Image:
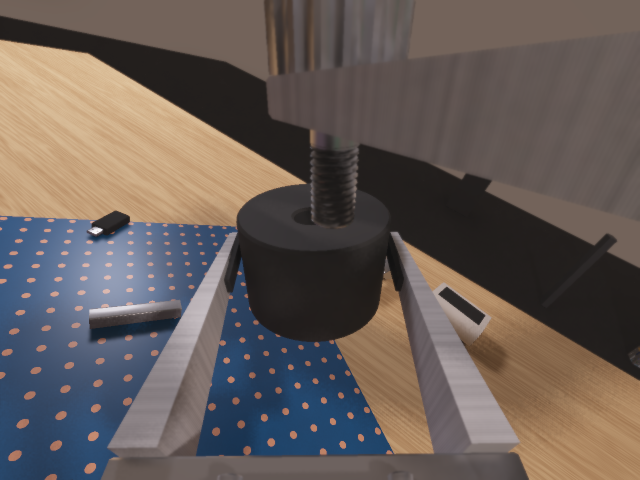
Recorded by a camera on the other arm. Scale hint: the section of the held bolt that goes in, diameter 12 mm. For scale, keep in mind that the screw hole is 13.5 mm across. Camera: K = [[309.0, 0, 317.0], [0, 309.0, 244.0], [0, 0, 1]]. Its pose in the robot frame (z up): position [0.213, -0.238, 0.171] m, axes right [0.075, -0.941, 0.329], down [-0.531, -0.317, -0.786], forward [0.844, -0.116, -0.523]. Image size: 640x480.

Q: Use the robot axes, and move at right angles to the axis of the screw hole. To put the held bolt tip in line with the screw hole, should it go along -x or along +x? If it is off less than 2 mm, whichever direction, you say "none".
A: +x

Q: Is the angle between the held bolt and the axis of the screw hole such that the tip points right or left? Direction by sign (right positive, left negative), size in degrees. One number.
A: 0

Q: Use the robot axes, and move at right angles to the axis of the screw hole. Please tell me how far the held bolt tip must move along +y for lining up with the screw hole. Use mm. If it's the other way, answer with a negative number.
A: +8

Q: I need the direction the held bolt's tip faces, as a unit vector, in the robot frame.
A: [0.01, -0.33, -0.94]

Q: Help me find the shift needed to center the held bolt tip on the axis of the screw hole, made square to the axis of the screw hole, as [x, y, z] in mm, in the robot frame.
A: [31.2, 8.5, -3.0]

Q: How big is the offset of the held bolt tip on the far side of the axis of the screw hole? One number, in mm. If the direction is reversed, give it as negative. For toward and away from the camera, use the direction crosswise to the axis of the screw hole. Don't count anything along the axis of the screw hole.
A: -32

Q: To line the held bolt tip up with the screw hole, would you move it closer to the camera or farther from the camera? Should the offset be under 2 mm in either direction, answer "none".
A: Farther

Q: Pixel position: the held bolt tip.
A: [332, 219]

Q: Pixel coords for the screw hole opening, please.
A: [311, 215]

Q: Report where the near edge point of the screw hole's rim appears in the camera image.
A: [310, 223]

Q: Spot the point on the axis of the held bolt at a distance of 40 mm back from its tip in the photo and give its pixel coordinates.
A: [337, 46]

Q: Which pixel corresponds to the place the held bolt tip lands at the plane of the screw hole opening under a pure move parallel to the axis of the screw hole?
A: [331, 263]

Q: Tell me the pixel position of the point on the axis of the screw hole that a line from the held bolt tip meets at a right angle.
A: [310, 178]
